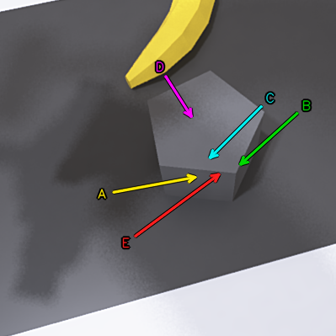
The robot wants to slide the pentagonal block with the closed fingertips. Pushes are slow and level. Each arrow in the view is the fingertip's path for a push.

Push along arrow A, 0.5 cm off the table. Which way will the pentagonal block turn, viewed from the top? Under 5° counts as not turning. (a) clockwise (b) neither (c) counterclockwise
c
